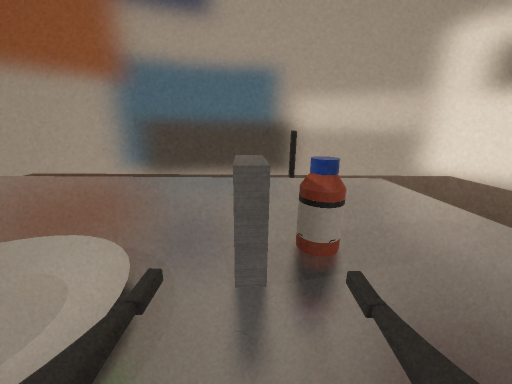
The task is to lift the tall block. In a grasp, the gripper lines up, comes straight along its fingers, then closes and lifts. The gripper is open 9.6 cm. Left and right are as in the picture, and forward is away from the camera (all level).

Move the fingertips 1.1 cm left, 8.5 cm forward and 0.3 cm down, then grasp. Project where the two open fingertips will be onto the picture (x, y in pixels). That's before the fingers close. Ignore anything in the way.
(189, 216) and (296, 218)

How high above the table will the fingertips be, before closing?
4.7 cm

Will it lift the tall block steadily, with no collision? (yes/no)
yes

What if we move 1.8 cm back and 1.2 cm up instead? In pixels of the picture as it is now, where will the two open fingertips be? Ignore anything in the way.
(143, 277) and (365, 280)

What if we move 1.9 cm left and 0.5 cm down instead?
(128, 282) and (310, 284)
